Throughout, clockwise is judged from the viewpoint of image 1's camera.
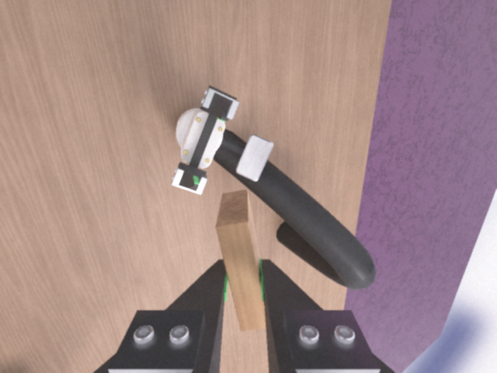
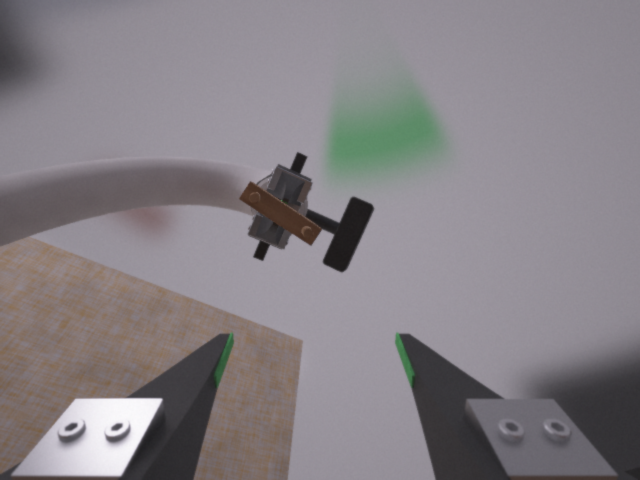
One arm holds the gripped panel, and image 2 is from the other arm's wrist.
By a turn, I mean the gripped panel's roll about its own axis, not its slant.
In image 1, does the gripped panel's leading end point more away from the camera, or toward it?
Away
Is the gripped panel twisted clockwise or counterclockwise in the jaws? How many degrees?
10° counterclockwise
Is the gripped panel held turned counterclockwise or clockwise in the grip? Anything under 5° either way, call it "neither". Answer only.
Counterclockwise
